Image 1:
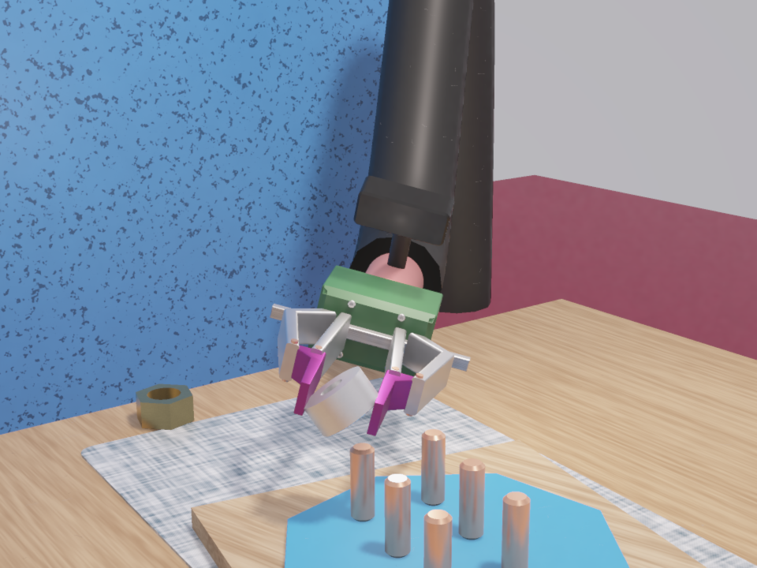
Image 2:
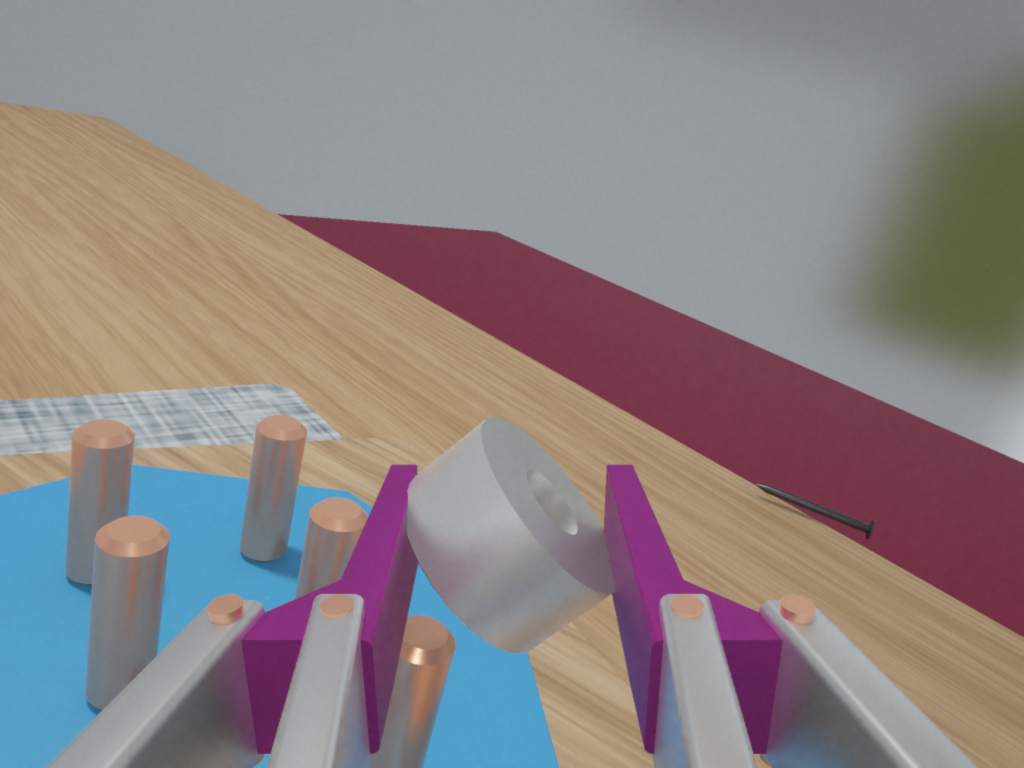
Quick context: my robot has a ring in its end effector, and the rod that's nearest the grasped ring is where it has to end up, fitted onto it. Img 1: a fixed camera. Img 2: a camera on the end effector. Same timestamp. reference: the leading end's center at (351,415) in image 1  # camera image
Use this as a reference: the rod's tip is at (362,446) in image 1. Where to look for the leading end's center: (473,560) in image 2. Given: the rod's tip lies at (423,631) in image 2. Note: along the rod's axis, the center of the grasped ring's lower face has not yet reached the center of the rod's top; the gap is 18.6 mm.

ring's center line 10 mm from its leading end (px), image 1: (341,401)
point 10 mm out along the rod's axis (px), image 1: (362,430)
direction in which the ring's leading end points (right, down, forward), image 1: [0.57, 0.81, 0.13]
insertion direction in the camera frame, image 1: [0.01, 0.96, 0.27]
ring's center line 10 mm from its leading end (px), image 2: (512,531)
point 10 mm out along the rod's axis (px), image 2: (433,590)
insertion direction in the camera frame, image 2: [-0.24, 0.91, 0.34]
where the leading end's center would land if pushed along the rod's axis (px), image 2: (452,638)
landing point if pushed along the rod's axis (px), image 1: (351,445)
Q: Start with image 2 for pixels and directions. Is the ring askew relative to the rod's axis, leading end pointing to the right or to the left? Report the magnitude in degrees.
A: left, 34.6°
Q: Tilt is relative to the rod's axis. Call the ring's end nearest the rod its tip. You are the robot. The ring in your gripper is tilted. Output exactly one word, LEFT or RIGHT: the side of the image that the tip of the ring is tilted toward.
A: LEFT
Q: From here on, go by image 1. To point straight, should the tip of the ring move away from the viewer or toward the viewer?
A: away
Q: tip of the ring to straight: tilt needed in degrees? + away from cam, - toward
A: +7.2°
